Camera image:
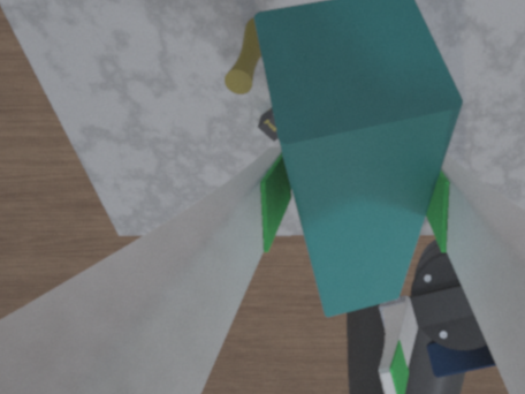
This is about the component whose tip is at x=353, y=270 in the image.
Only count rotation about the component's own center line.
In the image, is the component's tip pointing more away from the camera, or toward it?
Away
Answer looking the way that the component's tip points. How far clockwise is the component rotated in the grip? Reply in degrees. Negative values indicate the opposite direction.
-14
